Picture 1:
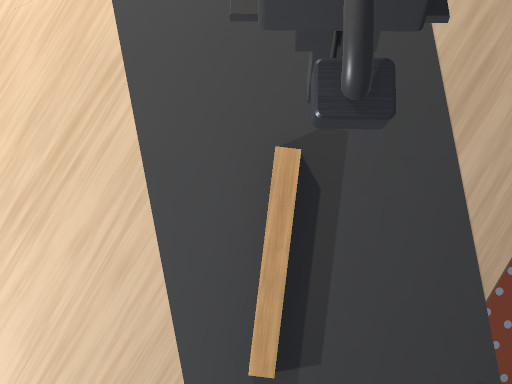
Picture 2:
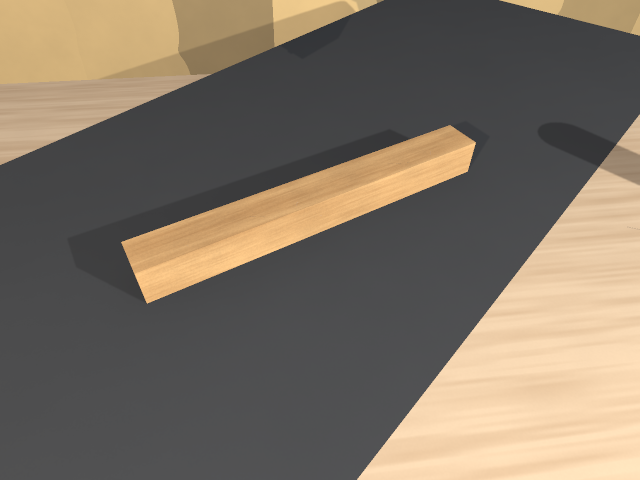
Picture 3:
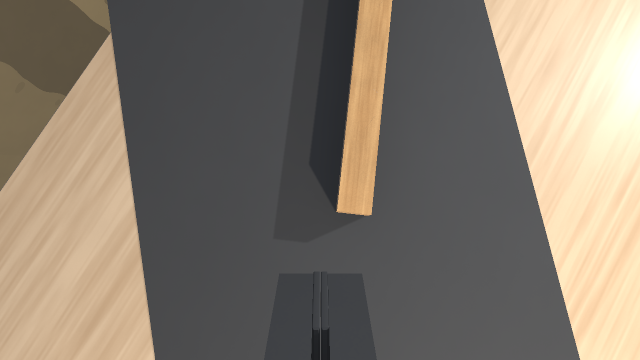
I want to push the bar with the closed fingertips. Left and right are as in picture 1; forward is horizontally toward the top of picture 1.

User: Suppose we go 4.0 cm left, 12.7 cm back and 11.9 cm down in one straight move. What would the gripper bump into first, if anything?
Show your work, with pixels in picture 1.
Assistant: Path of the gripper's tip: (325, 93) to (263, 268)
Height above the table: 11.9 cm to 0.0 cm
After 14.4 cm, a finger hits the bar at (271, 229).
Answer: The bar
